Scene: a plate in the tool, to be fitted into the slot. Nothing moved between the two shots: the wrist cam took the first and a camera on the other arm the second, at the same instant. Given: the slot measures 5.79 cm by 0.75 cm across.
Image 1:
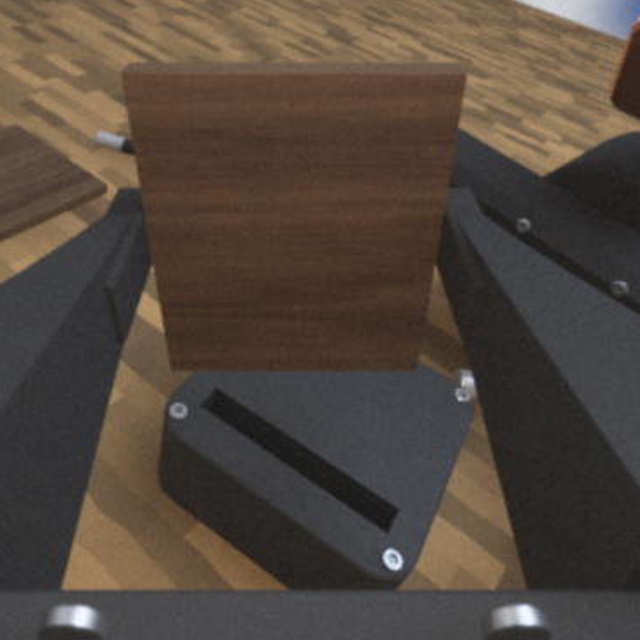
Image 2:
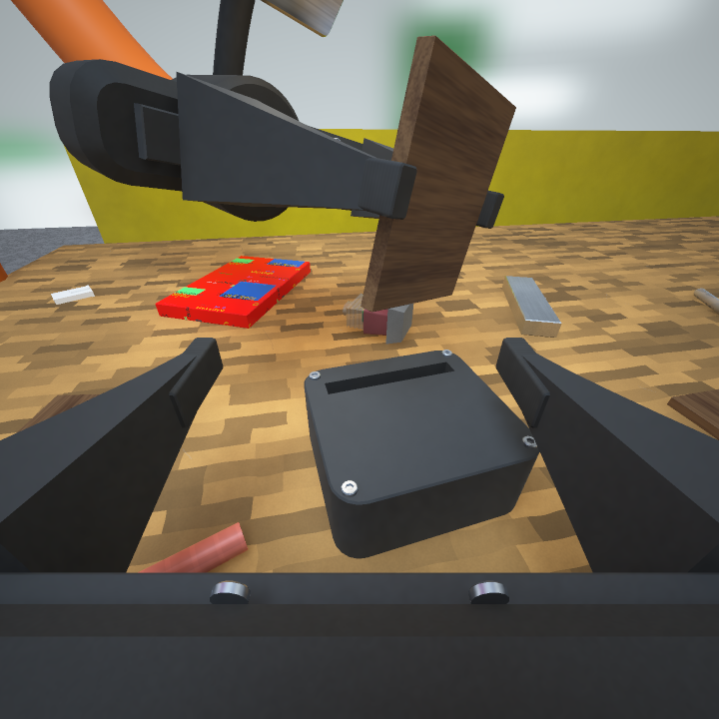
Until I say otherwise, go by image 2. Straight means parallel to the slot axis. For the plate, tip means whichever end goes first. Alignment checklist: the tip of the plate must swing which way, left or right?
right
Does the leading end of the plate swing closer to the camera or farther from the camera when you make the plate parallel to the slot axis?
farther
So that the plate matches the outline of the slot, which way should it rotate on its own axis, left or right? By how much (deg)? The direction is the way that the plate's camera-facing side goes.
left, 30 degrees
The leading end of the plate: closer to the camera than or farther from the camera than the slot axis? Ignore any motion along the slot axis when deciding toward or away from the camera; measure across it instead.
farther
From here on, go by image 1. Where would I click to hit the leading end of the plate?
(294, 362)
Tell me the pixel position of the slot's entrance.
(295, 455)
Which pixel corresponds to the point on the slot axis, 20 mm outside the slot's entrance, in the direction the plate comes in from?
(312, 411)
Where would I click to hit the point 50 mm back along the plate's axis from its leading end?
(294, 168)
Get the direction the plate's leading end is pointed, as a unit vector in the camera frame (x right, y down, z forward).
[0.00, 0.84, 0.55]
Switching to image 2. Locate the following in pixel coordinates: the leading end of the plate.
(412, 300)
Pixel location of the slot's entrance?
(391, 377)
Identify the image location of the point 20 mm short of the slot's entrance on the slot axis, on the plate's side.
(394, 337)
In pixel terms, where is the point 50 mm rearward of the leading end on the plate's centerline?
(455, 152)
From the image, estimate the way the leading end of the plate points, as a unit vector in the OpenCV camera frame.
[-0.20, 0.86, 0.47]
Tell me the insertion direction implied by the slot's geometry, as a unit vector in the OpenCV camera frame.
[0.00, 0.83, 0.56]
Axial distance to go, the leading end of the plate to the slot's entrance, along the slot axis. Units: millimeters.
34 mm
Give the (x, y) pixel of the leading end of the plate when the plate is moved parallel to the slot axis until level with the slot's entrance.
(405, 371)
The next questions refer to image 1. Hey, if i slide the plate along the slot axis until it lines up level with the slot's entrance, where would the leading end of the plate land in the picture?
(268, 444)
